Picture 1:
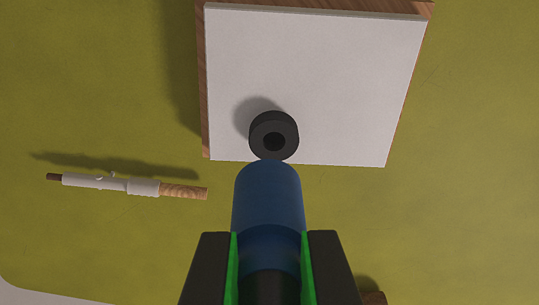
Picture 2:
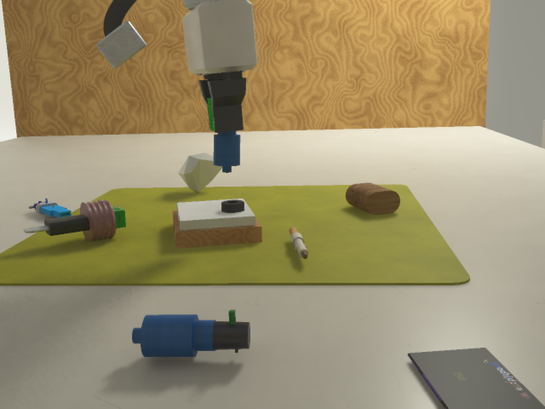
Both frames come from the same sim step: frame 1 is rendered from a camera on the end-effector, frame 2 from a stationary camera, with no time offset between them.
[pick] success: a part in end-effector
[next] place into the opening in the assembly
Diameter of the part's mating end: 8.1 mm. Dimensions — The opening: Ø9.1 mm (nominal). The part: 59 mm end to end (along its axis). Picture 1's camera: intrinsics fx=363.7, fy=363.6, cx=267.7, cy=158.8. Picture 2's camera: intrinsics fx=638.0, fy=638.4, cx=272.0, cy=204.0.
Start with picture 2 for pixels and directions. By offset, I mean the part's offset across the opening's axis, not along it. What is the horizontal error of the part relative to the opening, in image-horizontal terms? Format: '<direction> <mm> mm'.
left 4 mm
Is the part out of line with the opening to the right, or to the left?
left
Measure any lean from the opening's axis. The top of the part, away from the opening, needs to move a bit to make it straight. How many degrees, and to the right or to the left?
3° to the left
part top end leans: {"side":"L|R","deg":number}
{"side":"R","deg":3}
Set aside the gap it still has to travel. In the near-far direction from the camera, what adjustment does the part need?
Move it farther from the camera.
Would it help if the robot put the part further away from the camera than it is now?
Yes
